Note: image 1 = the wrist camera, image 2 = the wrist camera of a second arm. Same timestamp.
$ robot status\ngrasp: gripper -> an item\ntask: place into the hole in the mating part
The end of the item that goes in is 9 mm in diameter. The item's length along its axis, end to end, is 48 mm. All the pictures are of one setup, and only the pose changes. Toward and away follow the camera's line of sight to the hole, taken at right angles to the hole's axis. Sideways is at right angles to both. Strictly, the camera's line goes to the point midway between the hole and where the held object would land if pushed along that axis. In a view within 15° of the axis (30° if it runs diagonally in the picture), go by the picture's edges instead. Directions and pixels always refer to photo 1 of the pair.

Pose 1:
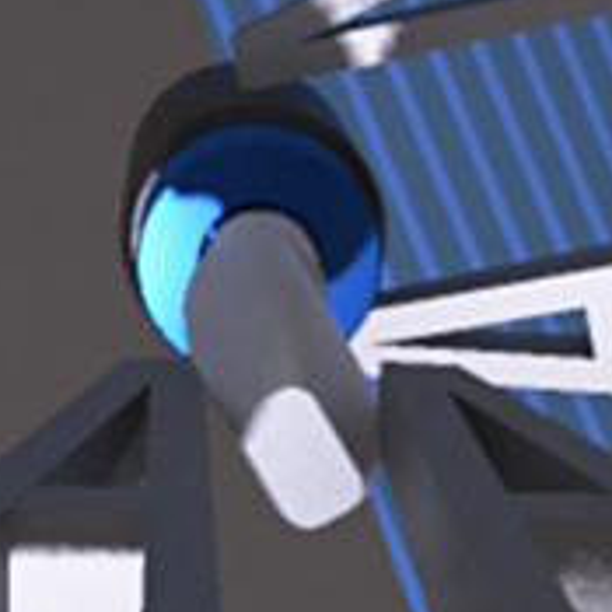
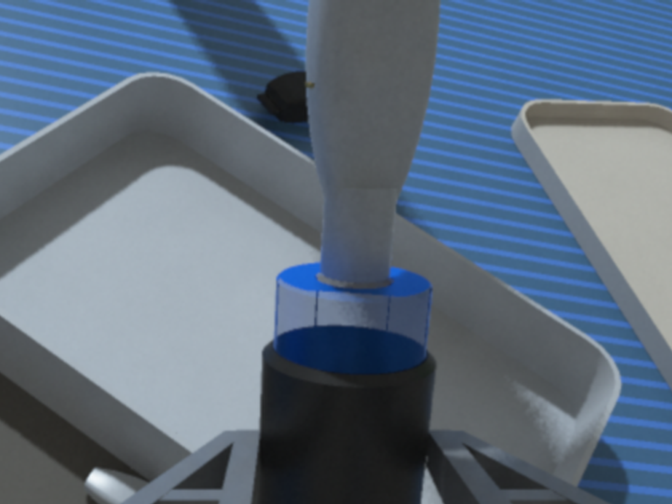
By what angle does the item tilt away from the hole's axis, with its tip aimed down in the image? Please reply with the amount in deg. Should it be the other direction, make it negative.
0
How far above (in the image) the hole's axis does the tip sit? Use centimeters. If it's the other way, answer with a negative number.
0.00

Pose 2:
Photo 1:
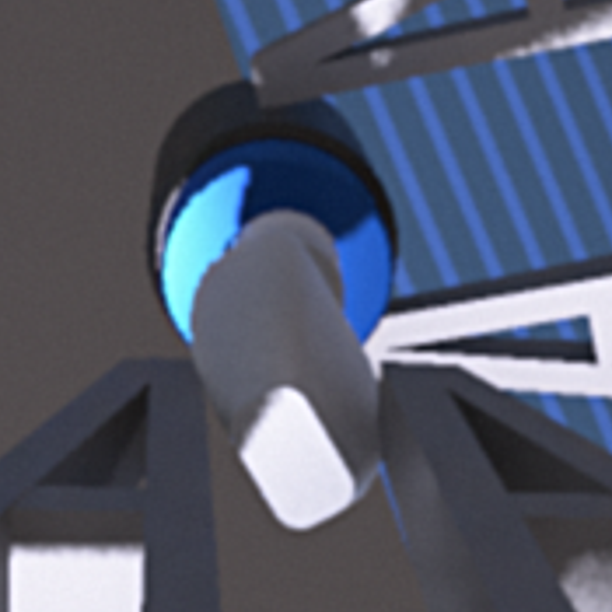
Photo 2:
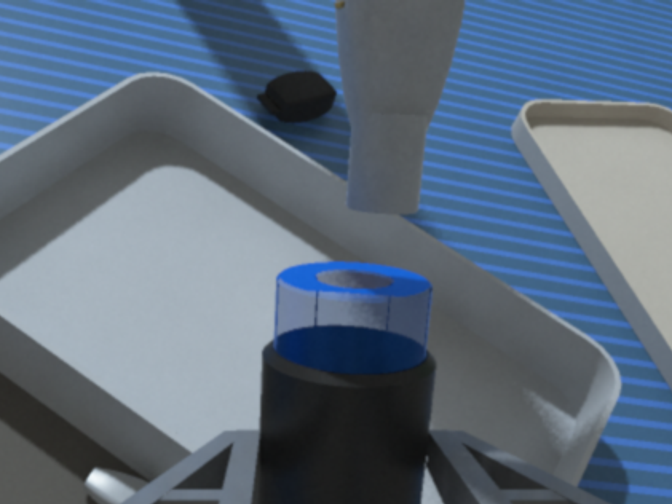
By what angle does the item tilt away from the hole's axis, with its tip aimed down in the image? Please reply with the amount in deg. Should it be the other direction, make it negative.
0
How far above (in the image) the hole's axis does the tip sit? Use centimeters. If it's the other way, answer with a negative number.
0.28

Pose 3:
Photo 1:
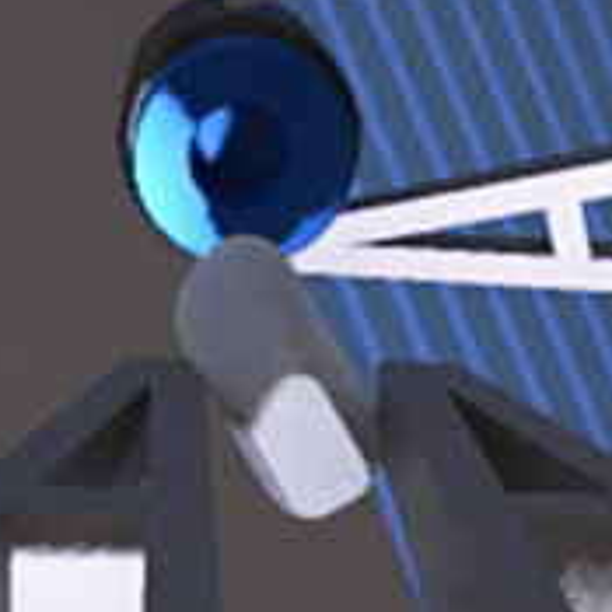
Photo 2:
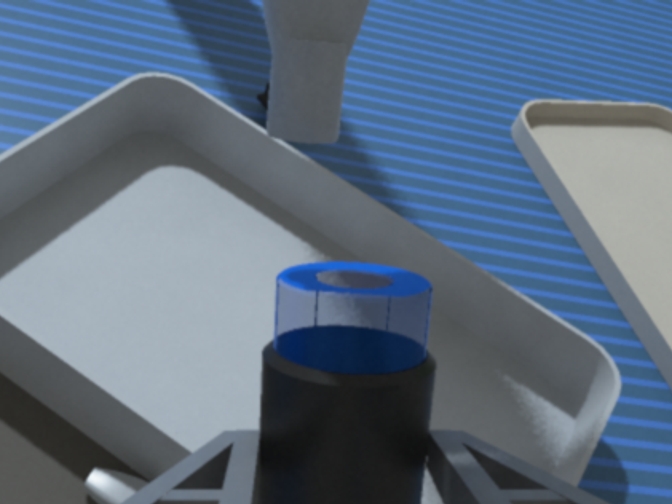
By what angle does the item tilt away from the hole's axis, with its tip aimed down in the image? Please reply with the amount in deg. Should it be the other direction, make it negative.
3
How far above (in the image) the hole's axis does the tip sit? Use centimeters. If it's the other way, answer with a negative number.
-0.79

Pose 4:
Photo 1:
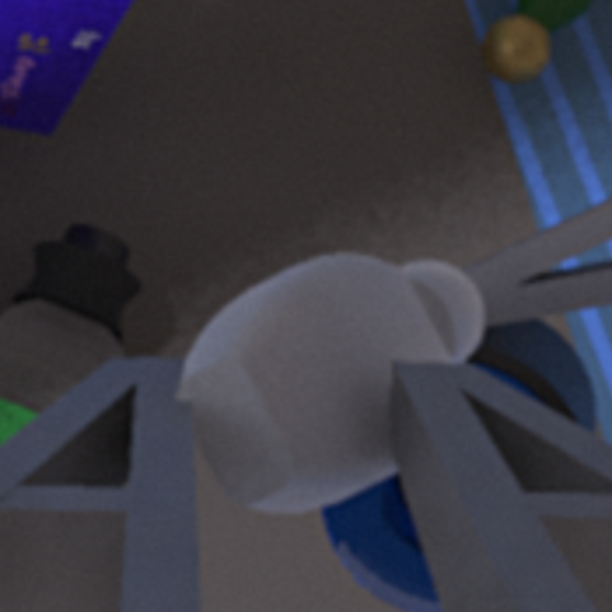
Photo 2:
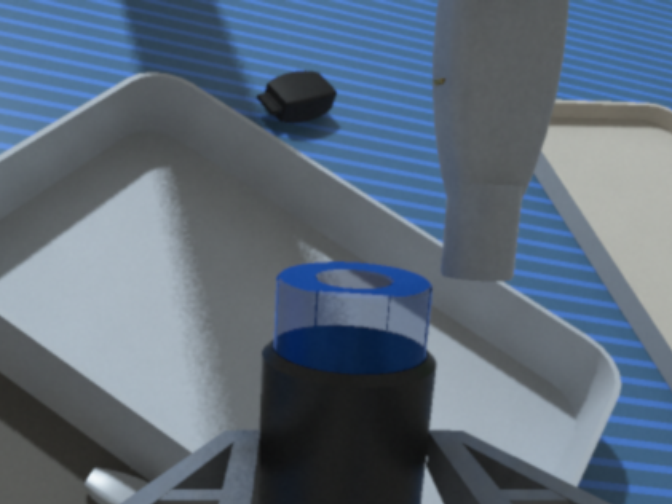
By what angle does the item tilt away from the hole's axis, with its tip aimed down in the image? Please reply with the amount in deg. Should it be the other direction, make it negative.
-2
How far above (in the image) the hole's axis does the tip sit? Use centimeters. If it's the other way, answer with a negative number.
1.52

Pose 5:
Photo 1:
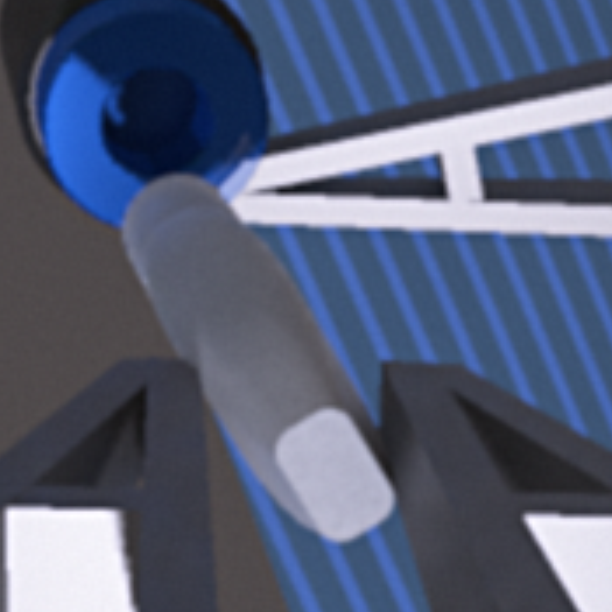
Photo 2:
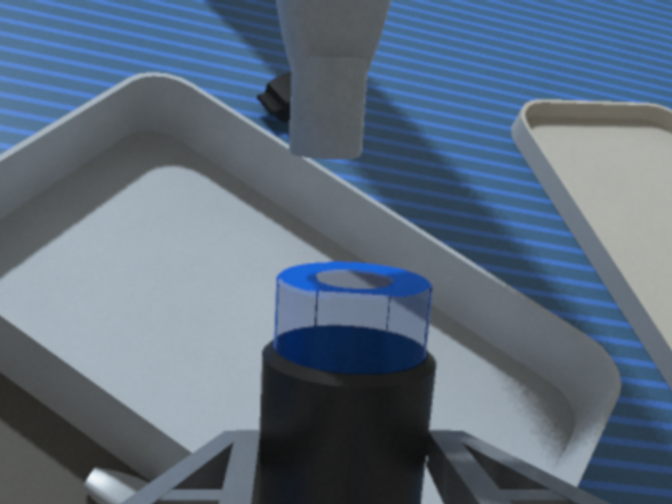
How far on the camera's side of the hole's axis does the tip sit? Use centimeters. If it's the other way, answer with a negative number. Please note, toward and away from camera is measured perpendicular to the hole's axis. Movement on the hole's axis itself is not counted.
-0.41

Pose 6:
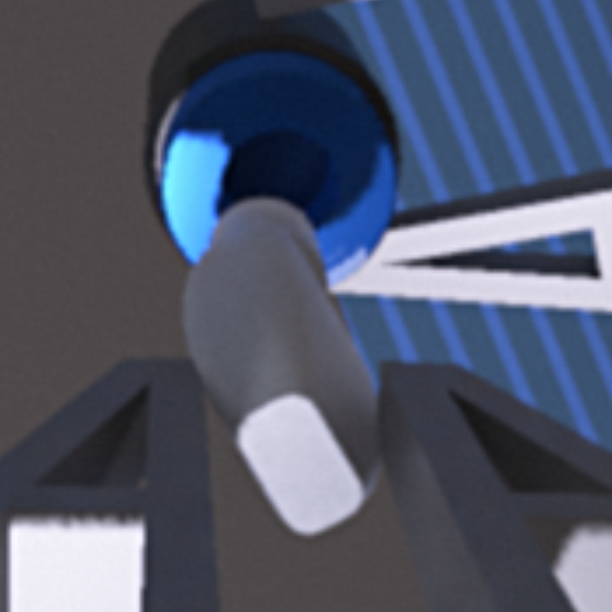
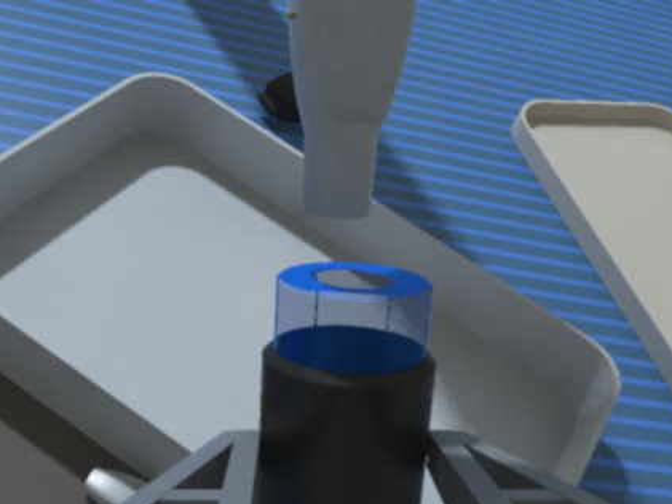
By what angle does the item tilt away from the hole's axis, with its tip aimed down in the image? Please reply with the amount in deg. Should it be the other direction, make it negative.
1
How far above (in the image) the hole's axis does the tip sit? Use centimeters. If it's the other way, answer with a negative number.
-0.34
